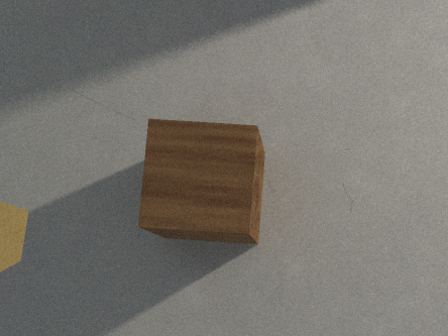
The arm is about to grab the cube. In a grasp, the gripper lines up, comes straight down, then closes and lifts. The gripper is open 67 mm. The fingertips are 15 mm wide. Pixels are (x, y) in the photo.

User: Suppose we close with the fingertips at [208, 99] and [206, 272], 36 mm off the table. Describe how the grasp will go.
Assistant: It's held firmly, and lifts cleanly.
